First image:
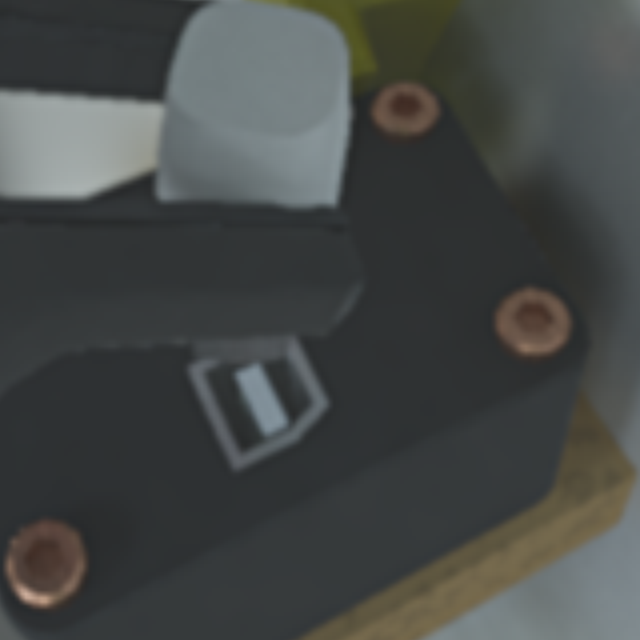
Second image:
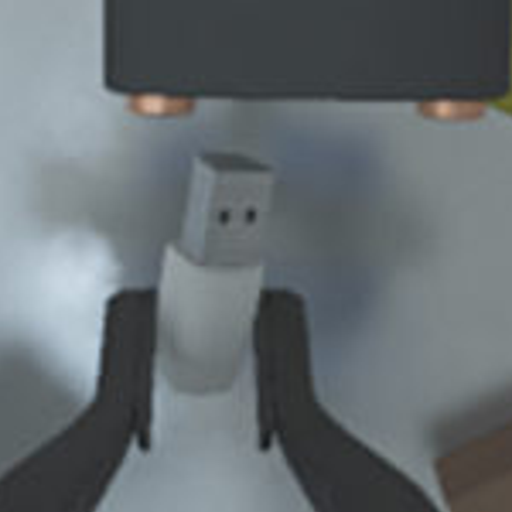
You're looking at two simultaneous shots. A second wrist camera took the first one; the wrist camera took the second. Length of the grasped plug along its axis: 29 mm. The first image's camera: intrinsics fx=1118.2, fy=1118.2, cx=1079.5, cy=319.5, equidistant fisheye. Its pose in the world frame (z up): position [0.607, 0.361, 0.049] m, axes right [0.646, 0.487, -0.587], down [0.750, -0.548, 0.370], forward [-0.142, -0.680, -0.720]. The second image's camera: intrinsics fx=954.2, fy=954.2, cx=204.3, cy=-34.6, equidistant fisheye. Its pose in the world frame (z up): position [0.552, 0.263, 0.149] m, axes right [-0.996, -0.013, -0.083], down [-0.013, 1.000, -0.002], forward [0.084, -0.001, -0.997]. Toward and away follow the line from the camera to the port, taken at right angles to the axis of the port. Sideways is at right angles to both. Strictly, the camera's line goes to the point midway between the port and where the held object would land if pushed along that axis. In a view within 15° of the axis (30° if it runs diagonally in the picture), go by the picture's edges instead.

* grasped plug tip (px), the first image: (247, 316)
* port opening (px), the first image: (260, 393)
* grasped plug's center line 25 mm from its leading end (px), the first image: (255, 113)
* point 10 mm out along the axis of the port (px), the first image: (248, 327)
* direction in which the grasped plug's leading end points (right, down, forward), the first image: [-0.60, 0.45, 0.66]
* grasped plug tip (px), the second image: (230, 160)
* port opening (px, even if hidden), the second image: (232, 67)
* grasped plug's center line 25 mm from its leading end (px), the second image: (199, 346)
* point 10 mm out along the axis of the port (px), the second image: (230, 150)
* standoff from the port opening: 11.3 mm
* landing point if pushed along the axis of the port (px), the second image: (232, 67)
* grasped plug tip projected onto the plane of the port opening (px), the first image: (261, 393)
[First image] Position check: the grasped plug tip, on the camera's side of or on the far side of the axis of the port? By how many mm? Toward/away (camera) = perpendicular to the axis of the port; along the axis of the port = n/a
0.0 mm
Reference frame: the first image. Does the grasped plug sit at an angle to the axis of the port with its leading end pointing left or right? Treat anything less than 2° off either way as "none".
left
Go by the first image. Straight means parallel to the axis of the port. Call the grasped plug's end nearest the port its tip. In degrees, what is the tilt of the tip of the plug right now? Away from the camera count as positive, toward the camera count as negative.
+7°
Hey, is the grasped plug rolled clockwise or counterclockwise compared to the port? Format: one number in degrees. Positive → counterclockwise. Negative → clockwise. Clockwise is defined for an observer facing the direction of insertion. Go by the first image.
-32
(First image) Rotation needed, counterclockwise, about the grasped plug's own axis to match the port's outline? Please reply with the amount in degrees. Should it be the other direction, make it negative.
+32
